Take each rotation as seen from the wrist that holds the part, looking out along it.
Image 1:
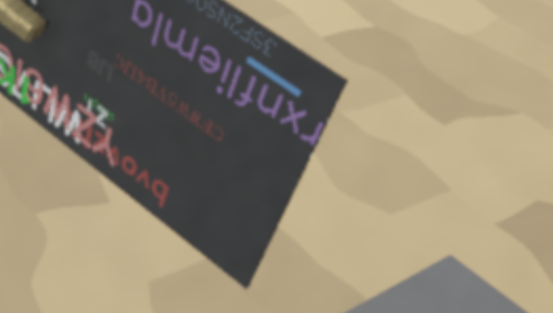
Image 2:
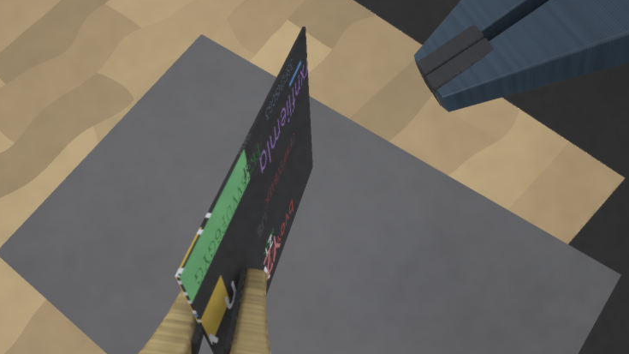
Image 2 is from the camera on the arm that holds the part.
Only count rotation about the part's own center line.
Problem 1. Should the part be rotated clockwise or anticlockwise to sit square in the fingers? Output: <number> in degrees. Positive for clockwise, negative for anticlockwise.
11
